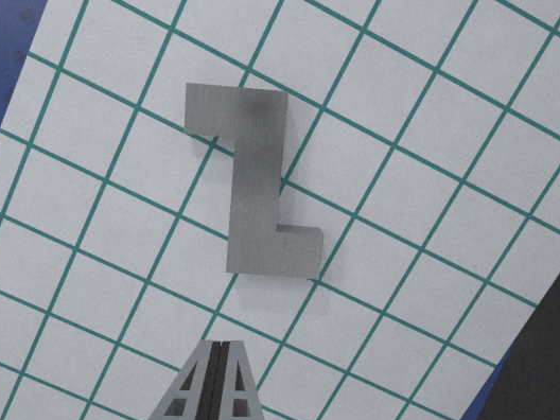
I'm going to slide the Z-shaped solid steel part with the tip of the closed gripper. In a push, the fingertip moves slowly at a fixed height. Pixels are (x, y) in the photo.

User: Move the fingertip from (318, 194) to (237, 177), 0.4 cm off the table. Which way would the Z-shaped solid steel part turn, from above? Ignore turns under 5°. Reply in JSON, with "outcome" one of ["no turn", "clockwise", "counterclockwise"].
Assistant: {"outcome": "no turn"}
